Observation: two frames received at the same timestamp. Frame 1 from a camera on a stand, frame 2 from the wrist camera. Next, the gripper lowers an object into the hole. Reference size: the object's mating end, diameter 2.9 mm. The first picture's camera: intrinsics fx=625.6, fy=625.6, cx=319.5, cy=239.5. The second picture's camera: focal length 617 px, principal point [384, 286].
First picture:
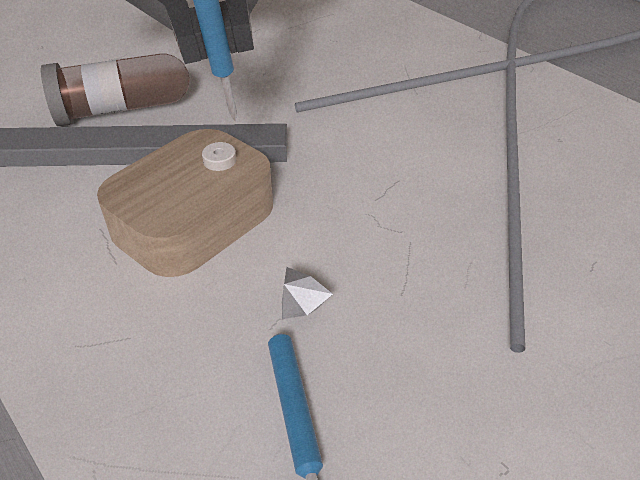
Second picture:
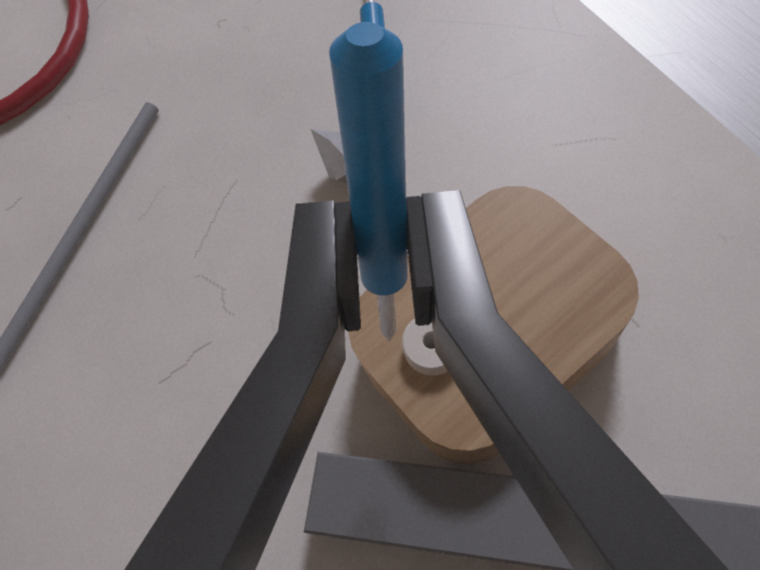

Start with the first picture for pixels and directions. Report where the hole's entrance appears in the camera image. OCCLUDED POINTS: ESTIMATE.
[218, 151]
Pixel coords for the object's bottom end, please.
[235, 121]
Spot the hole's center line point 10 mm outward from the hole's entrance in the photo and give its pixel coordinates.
[215, 128]
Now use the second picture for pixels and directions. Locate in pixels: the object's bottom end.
[389, 340]
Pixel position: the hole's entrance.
[431, 340]
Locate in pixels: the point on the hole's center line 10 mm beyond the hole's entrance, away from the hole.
[428, 323]
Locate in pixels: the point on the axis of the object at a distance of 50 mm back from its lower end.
[374, 154]
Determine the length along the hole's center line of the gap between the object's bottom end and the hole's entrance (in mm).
10.4 mm
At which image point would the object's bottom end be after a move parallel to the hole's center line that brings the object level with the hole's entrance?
[395, 356]
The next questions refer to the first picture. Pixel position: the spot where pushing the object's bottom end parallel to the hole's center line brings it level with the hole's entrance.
[238, 144]
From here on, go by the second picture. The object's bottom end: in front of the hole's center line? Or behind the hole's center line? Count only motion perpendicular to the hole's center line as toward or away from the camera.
In front
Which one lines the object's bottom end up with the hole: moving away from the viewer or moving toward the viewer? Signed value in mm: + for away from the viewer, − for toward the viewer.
1.2
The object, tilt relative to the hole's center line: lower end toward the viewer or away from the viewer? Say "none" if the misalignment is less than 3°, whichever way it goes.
Toward
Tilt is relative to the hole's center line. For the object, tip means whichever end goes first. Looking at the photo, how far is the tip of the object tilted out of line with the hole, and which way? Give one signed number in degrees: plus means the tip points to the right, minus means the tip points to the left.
-7°
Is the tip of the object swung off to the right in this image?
No.
